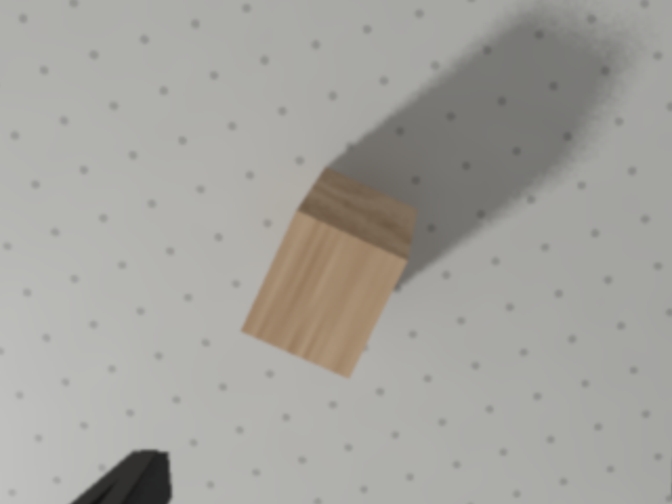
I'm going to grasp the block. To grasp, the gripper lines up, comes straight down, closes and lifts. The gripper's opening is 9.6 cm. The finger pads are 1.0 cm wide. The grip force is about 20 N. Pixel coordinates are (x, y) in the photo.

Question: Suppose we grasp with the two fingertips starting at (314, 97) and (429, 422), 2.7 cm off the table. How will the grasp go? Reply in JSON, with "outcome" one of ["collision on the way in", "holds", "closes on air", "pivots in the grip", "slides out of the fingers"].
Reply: {"outcome": "slides out of the fingers"}
